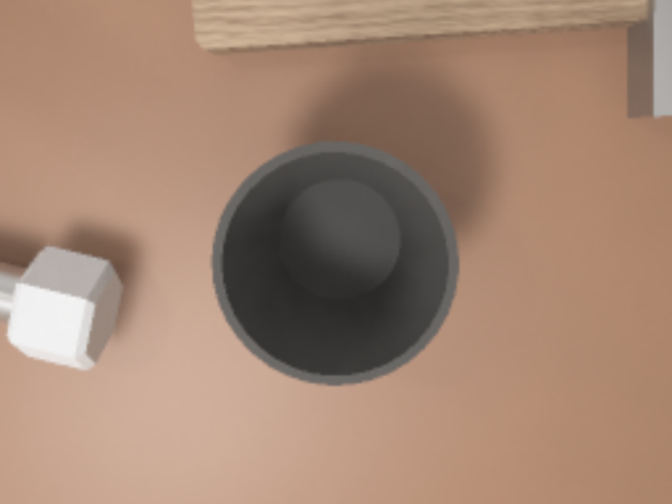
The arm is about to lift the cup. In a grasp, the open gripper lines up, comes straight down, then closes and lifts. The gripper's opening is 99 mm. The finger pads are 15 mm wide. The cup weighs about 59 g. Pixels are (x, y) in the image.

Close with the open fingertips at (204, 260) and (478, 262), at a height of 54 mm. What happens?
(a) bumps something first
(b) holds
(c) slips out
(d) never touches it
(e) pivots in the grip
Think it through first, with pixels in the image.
Way in: clear.
The fingers overlap it by 17 mm from their tips.
Width at the pads: 83 mm
Once gripped, the pads press on it about 10° from head-on.
Weight: about 59 g
Center of mass: (338, 250), 1 mm horizontally from the middle of where it's gripped
The pads can hold that.
Answer: b
